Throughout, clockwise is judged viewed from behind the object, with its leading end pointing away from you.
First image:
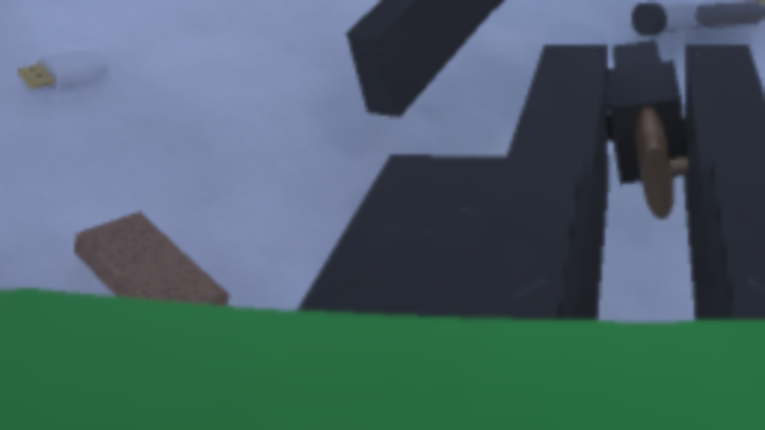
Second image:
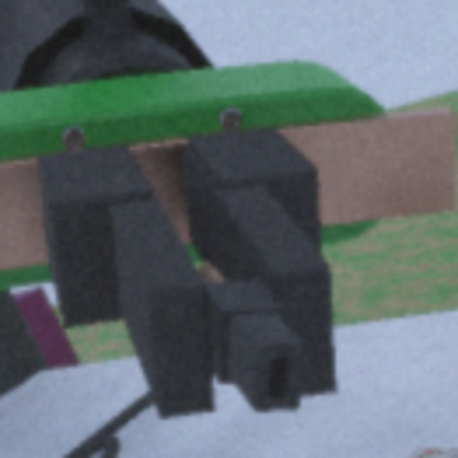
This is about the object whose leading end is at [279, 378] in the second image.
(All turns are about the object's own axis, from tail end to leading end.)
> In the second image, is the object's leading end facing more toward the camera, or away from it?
toward
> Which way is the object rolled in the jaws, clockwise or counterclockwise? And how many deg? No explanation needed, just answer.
7 deg counterclockwise
